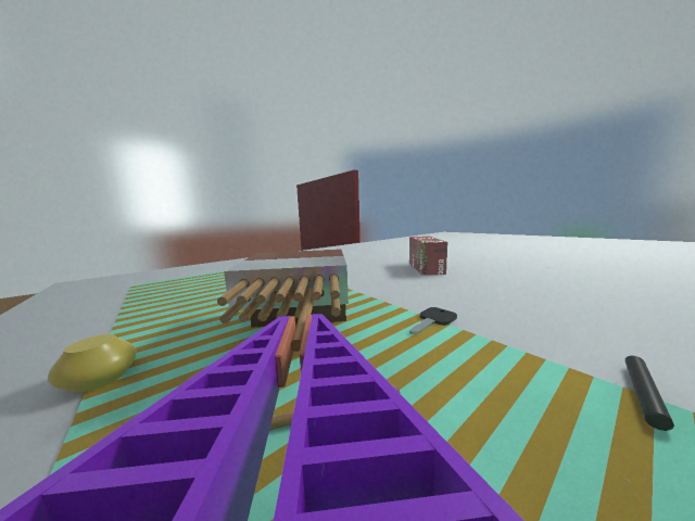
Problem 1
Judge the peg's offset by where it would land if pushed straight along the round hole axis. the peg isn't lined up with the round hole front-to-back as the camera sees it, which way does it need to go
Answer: back, away from the camera

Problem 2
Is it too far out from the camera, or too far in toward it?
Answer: Too far in toward the camera, 4.2 mm.

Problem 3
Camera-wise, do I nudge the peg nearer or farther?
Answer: farther

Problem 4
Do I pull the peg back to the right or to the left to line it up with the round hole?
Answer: right

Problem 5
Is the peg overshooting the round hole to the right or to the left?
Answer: left
